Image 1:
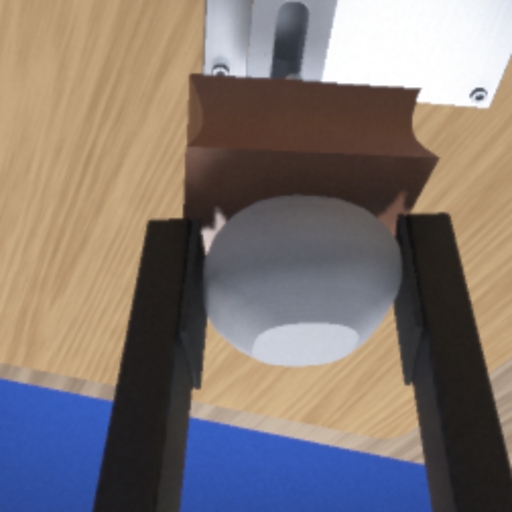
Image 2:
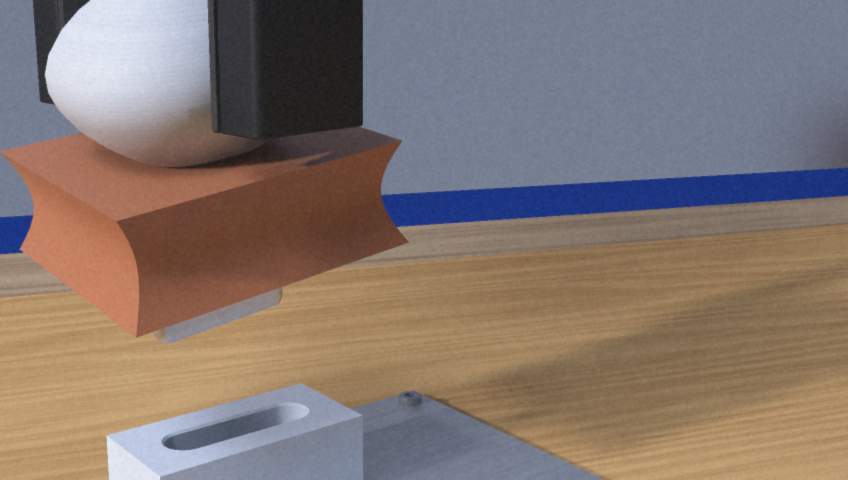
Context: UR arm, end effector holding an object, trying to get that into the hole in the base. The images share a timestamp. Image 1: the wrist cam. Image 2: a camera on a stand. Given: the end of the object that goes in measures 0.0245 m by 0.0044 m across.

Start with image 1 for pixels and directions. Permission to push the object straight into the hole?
No. Swing the object's tail end 3 deg left and 9 deg towards the camera, pivoting on its tip. Move the object 2.6 mm towards the camera. Then push it straight in.
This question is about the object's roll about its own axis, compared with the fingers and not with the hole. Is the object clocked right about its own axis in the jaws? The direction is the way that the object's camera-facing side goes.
yes
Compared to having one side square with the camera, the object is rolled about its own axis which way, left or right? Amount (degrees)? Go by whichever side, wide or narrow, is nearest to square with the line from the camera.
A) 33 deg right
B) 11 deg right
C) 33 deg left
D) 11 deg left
B
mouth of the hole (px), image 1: [289, 48]
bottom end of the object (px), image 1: [287, 108]
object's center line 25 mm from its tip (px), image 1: [294, 198]
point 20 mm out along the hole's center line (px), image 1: [289, 98]
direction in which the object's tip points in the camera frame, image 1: [-0.06, -0.78, 0.62]
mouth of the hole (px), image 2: [237, 425]
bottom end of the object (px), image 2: [220, 319]
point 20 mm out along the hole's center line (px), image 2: [234, 318]
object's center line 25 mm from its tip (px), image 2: [202, 181]
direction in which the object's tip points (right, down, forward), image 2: [0.05, 0.93, 0.37]
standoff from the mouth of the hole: 20.3 mm
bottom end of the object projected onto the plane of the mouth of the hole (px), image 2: [224, 428]
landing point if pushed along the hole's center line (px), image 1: [287, 56]
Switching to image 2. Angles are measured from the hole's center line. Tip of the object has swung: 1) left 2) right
2
